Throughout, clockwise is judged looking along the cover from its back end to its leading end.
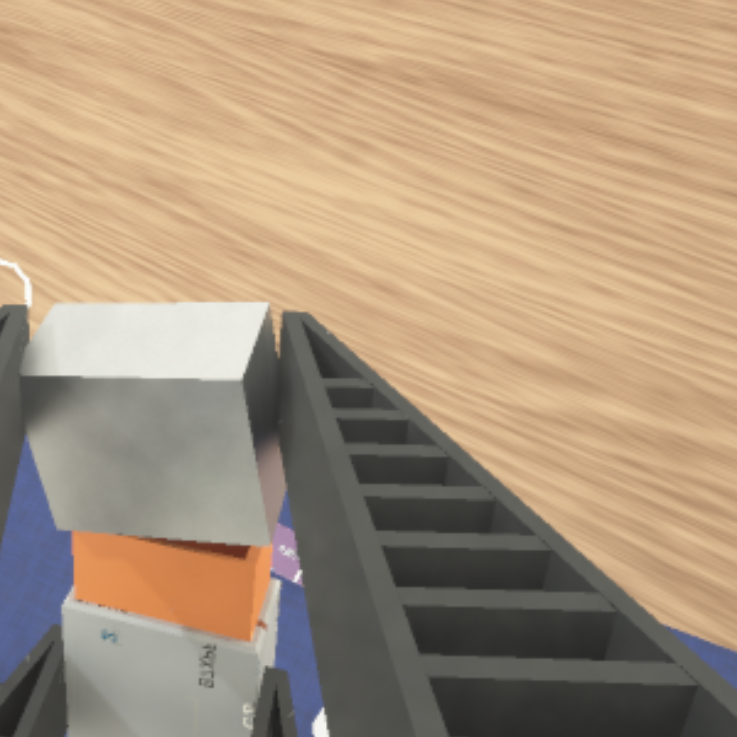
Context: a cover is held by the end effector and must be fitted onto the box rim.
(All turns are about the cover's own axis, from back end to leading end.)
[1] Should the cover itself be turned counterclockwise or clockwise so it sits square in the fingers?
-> Counterclockwise
